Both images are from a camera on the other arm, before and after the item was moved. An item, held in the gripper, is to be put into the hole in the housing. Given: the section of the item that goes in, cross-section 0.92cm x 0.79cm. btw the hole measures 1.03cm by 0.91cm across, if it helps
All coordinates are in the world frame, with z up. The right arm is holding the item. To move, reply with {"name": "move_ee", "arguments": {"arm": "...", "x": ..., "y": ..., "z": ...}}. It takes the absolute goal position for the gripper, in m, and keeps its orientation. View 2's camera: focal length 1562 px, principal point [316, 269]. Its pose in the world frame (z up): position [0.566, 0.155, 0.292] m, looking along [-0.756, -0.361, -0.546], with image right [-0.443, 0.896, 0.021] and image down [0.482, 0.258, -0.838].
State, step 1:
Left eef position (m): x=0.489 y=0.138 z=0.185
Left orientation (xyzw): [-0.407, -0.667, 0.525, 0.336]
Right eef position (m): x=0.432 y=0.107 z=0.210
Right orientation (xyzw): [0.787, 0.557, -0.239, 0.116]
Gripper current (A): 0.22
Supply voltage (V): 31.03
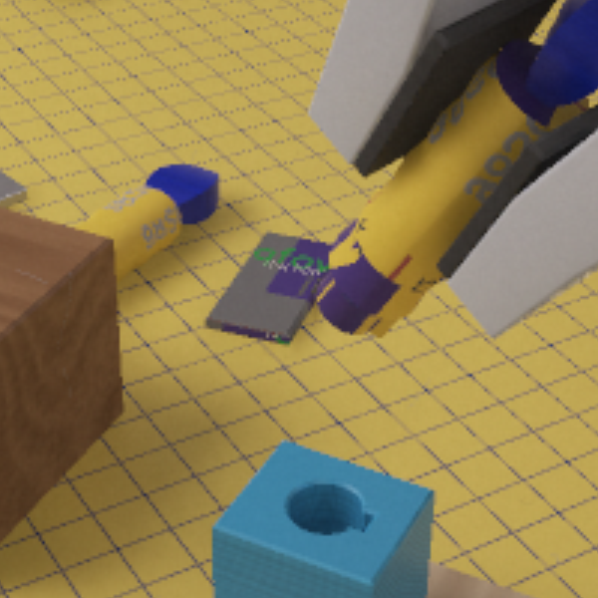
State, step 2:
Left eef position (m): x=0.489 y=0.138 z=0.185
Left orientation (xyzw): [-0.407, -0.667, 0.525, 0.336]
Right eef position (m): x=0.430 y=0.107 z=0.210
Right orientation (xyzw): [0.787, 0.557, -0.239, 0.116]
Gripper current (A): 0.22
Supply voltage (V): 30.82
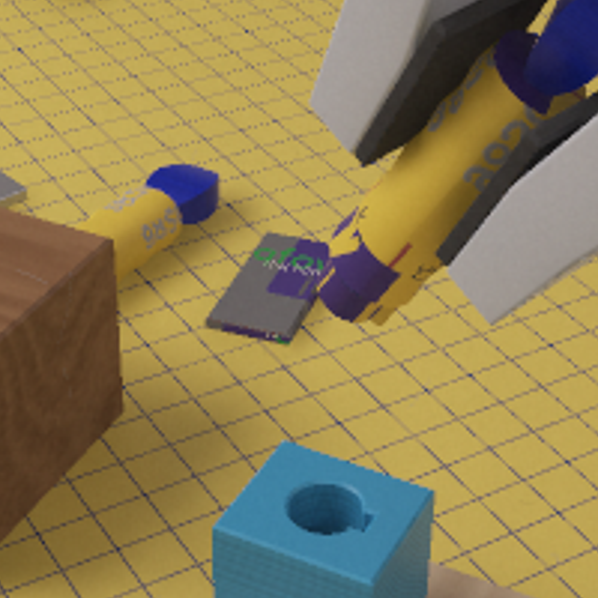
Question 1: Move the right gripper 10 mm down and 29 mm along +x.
{"name": "move_ee", "arguments": {"arm": "right", "x": 0.459, "y": 0.107, "z": 0.200}}
